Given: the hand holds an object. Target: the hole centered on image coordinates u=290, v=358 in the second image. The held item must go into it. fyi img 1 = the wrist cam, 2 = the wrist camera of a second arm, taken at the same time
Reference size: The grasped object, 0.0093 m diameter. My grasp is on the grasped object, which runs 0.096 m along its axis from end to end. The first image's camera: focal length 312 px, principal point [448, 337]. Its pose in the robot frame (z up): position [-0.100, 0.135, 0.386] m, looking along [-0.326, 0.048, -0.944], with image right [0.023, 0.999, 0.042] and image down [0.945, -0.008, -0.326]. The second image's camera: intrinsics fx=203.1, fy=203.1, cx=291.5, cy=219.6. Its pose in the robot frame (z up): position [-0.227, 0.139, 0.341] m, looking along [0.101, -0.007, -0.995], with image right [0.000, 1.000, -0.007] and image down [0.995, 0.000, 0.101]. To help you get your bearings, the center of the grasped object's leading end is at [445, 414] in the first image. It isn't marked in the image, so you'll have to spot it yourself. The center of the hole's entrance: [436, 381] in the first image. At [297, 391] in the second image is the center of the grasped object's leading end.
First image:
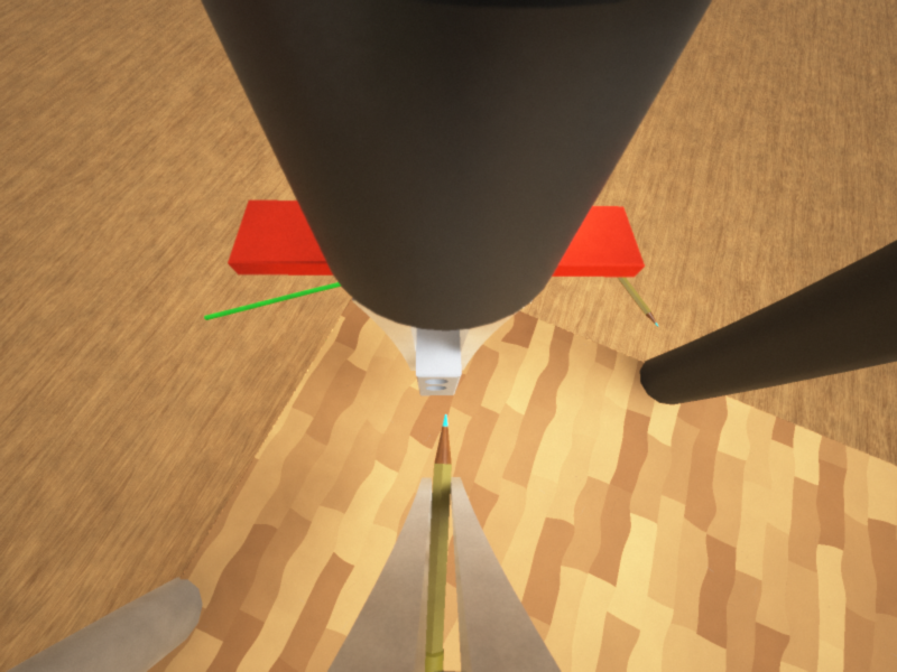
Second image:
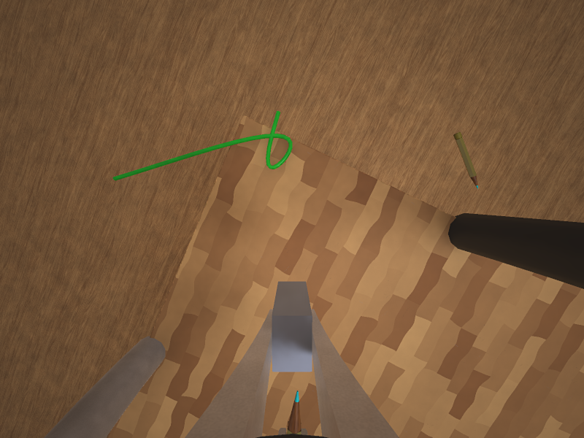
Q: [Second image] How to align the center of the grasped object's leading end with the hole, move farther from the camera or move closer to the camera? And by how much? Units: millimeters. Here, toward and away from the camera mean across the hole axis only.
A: 4.3 mm farther
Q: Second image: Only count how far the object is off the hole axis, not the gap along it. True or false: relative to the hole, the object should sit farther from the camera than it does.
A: True
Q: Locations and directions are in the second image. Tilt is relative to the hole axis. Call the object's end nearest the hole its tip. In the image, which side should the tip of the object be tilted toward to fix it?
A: Left
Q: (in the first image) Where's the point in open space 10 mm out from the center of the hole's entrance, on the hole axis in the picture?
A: [436, 401]
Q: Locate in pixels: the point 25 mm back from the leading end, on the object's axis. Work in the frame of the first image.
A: [442, 470]
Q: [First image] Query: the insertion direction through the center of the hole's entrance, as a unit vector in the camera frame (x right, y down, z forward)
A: [-0.02, -0.93, 0.36]
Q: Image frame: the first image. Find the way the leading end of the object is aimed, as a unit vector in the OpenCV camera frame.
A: [0.06, -0.93, 0.37]
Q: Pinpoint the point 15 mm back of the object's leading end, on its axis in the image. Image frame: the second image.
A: [295, 415]
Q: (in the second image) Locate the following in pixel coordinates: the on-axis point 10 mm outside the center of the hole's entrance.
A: [290, 373]
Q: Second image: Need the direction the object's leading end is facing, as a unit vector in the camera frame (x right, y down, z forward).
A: [0.08, -0.99, -0.06]
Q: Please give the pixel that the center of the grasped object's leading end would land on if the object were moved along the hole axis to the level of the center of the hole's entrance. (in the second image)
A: [297, 363]
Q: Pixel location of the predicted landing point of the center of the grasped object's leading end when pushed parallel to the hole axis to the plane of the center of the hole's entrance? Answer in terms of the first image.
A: [445, 379]
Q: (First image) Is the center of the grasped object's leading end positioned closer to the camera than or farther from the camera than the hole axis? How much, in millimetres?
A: 4.2 mm closer
